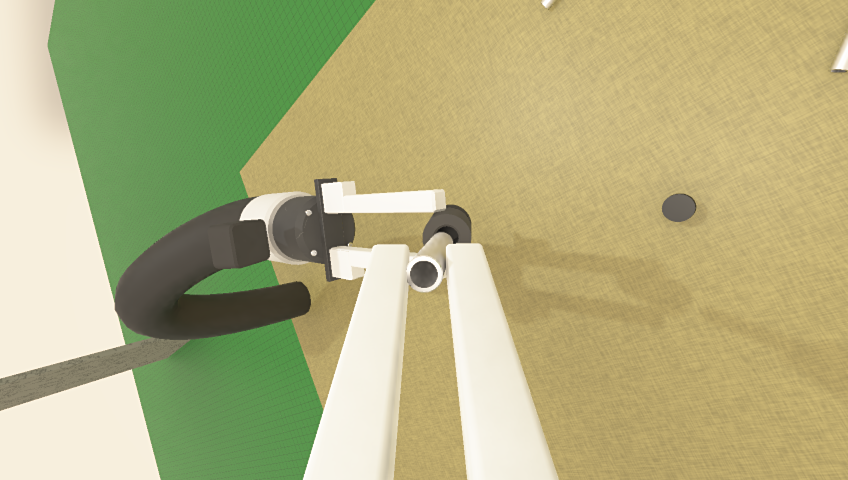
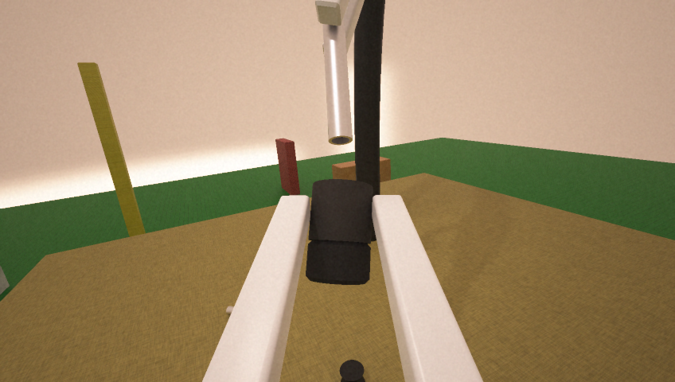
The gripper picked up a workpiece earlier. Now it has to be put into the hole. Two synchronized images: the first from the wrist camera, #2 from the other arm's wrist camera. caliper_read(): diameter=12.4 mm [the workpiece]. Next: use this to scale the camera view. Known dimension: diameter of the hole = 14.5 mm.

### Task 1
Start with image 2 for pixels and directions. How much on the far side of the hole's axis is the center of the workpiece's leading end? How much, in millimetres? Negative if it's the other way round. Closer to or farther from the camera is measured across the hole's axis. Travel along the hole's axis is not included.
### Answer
-0.9
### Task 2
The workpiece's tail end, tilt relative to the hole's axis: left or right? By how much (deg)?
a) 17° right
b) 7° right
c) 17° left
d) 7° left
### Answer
d
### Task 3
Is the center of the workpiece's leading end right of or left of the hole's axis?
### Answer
Left
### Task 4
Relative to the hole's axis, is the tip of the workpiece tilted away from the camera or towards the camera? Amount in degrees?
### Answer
1° towards
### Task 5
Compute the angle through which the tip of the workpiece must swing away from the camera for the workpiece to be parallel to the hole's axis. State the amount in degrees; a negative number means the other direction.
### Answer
1
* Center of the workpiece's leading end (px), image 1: [441, 243]
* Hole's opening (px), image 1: [446, 238]
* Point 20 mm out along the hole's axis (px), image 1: [444, 246]
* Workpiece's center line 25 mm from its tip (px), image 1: [438, 250]
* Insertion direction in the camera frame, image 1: [0.12, -0.21, 0.97]
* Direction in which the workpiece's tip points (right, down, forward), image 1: [0.11, -0.10, 0.99]
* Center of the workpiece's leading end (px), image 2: [340, 140]
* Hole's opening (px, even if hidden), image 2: [342, 186]
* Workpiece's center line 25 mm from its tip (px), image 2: [337, 96]
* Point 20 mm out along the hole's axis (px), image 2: [344, 148]
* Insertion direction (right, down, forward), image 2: [-0.06, 0.98, -0.21]
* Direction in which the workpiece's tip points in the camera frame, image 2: [0.05, 0.97, -0.23]
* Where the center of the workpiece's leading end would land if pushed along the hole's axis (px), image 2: [337, 185]
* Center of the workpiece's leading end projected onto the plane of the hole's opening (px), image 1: [444, 234]
